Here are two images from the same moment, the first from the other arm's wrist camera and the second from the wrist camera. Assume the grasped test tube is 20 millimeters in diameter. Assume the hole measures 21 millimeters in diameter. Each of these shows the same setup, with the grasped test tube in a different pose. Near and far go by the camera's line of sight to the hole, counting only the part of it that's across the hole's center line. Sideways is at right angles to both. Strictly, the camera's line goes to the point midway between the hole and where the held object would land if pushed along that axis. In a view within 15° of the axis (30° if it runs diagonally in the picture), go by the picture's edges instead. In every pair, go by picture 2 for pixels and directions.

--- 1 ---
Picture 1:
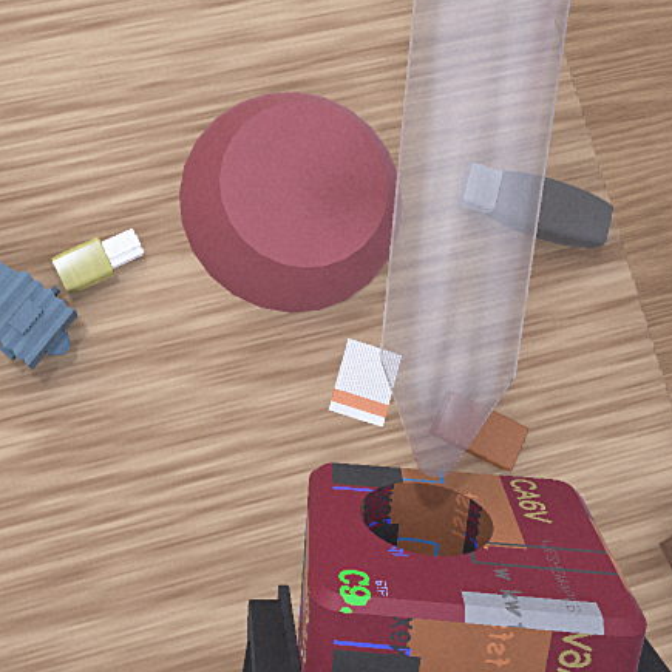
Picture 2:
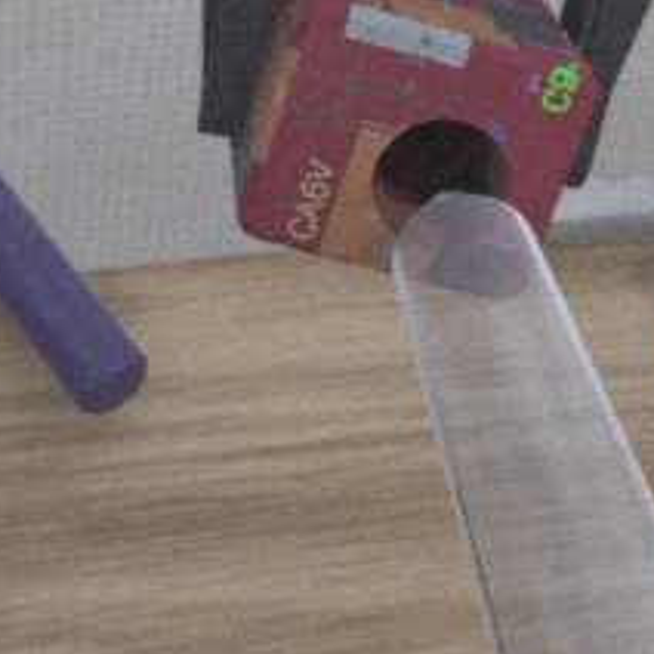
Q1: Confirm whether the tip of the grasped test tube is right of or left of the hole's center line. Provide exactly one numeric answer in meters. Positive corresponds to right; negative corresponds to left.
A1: -0.0004
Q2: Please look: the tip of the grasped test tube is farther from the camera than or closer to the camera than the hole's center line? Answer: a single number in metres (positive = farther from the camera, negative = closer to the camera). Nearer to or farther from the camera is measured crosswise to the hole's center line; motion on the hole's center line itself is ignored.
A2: -0.0002
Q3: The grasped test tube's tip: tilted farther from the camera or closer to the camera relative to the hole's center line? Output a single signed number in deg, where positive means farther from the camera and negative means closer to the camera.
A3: 0.0
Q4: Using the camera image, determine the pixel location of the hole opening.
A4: [440, 184]
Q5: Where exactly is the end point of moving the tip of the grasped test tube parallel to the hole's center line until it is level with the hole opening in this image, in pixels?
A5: [437, 184]
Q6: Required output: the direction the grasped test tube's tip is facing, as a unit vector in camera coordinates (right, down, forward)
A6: [-0.02, -0.32, 0.95]
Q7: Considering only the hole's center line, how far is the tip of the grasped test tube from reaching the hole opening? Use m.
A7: 0.0086 m

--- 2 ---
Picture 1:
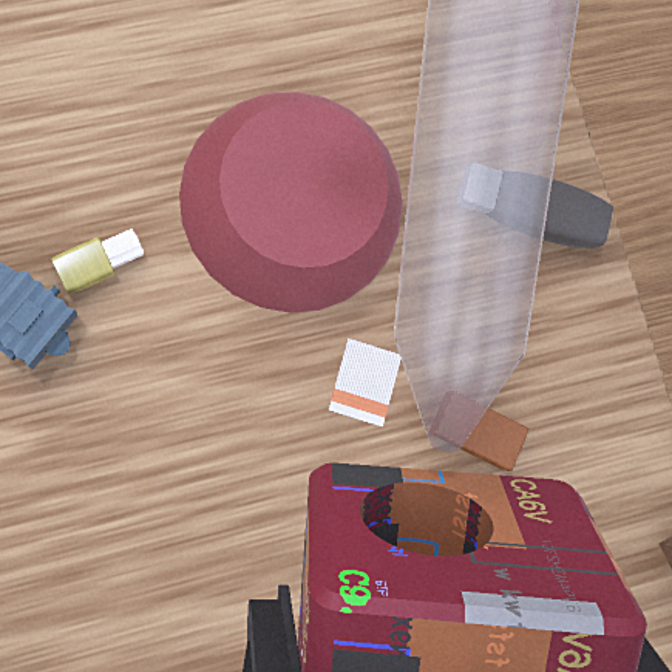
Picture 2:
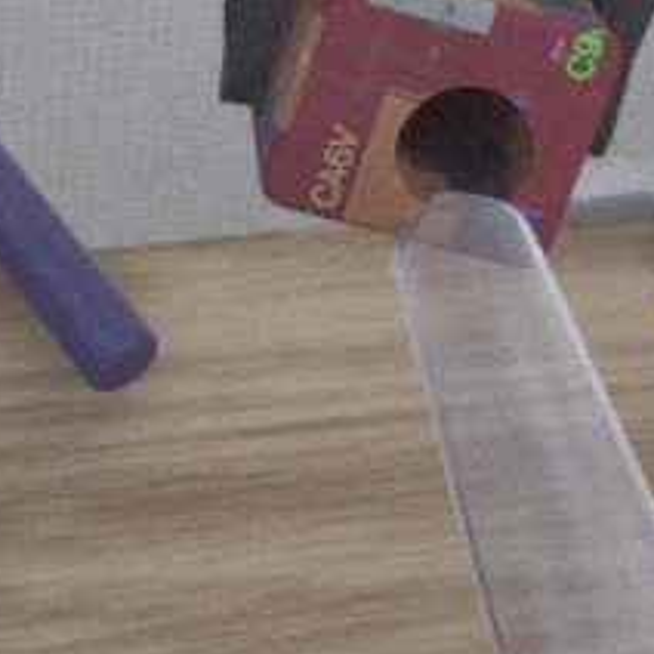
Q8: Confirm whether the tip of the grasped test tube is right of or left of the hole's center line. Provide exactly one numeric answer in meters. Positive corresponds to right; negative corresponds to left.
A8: -0.0055
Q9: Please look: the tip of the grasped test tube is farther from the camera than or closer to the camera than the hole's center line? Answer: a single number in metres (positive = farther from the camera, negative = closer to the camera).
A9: 0.0027
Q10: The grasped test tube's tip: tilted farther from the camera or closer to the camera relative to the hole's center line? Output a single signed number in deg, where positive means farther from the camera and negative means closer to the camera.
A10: 0.4
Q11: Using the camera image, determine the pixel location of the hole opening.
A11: [464, 151]
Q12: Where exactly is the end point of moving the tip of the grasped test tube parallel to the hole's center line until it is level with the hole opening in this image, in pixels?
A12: [436, 179]
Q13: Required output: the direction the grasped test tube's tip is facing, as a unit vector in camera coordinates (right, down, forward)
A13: [-0.02, -0.32, 0.95]
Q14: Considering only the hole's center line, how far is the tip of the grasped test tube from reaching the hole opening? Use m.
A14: 0.0104 m

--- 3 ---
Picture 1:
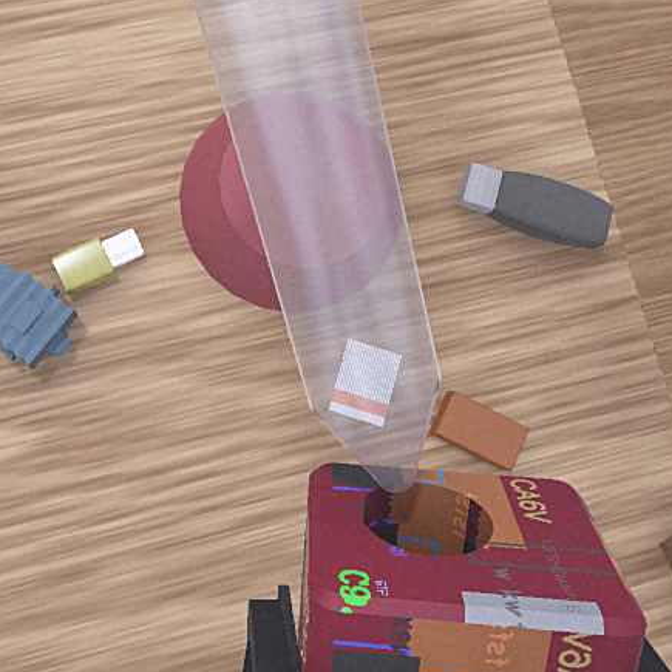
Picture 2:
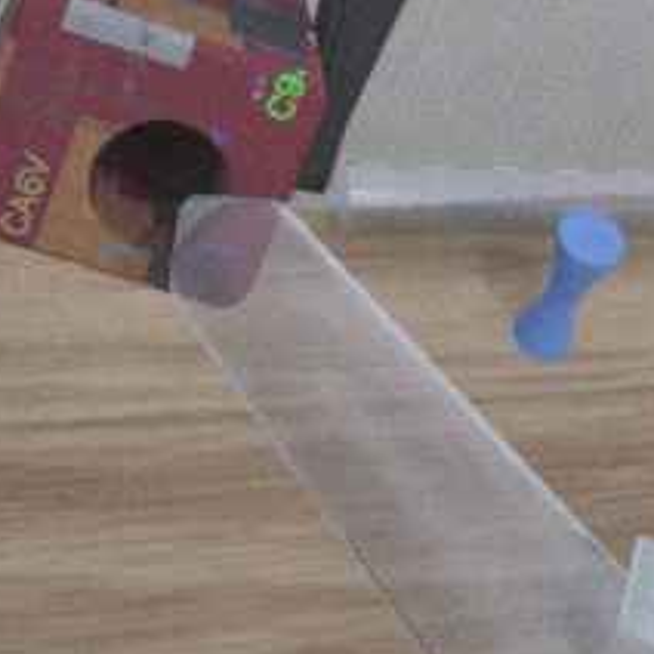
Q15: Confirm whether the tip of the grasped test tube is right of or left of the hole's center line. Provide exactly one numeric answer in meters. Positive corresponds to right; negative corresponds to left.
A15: 0.0051
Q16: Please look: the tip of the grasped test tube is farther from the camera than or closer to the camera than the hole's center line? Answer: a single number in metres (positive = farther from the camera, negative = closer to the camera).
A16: 0.0010
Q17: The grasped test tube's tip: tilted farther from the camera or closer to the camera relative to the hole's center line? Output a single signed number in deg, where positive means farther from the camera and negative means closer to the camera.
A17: 0.6
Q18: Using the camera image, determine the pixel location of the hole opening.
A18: [160, 186]
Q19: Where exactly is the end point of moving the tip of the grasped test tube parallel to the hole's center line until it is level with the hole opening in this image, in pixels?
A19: [195, 192]
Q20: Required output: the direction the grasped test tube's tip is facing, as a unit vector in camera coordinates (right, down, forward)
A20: [-0.33, -0.32, 0.89]
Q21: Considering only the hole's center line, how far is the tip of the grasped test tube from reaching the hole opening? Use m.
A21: 0.0062 m

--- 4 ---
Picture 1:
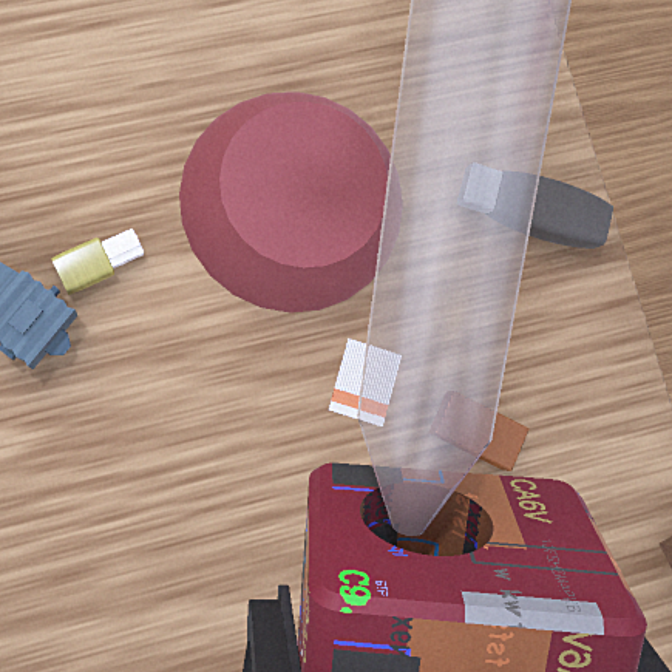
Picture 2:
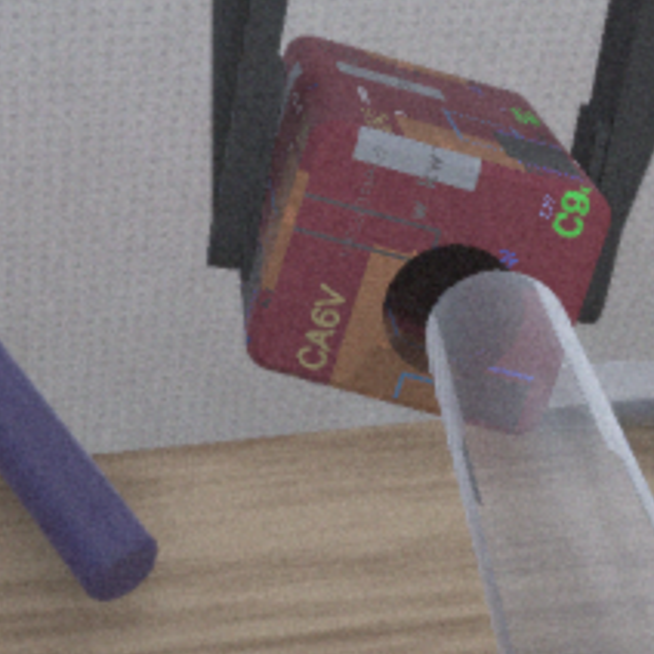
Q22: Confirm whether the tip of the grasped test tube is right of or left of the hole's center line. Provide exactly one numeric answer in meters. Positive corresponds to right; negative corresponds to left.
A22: 0.0049
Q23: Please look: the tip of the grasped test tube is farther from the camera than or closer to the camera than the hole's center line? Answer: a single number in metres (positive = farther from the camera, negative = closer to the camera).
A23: -0.0007
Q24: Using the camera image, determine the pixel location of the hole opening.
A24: [453, 311]
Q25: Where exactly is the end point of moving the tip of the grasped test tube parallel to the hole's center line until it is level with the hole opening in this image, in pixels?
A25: [481, 294]
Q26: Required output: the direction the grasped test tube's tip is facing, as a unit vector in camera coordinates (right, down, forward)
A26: [0.03, -0.20, 0.98]
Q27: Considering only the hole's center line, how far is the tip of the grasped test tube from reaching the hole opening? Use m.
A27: 0.0003 m

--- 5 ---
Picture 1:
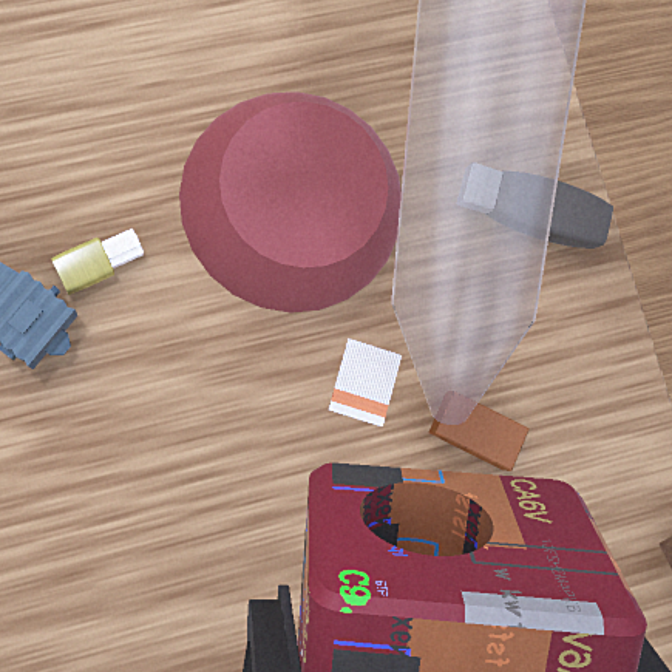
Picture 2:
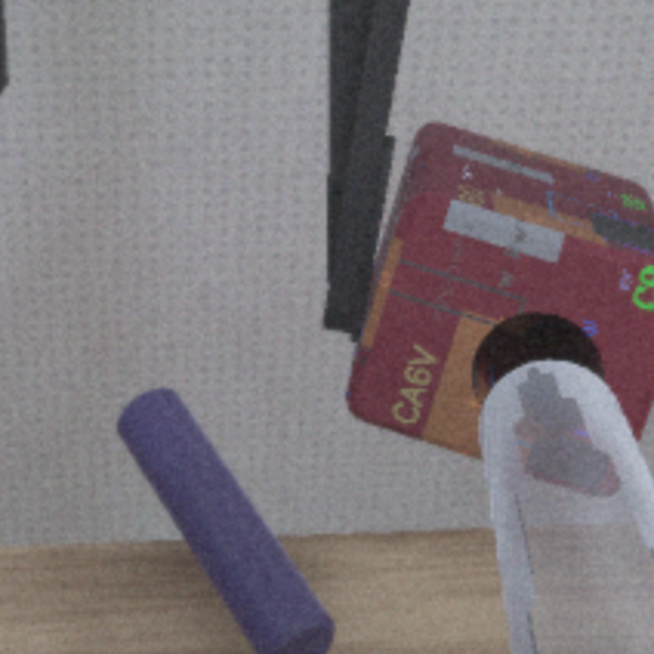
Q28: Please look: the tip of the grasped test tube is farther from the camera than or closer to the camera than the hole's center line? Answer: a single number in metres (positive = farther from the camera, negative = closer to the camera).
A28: -0.0032
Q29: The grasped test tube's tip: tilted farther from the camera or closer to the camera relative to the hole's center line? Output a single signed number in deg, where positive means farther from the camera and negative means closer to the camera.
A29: 3.8
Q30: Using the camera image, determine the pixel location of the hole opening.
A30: [537, 376]
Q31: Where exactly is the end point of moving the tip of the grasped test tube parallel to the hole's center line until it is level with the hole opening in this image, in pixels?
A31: [536, 356]
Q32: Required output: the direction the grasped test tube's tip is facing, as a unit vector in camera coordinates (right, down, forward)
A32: [0.11, -0.06, 0.99]
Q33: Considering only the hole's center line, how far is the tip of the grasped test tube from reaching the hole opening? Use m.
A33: 0.0195 m
